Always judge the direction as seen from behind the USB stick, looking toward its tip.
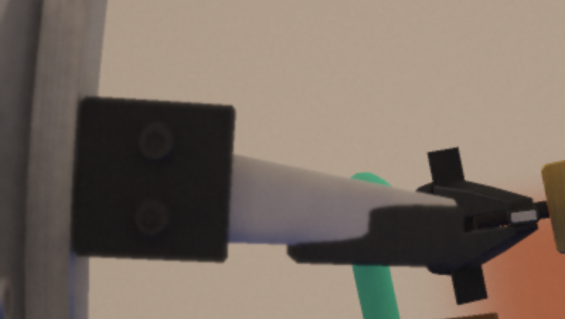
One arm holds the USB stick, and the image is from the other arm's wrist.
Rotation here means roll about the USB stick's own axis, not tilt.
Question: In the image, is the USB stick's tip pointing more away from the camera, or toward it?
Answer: Toward
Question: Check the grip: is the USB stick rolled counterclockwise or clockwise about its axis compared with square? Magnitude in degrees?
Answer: Counterclockwise, 4°
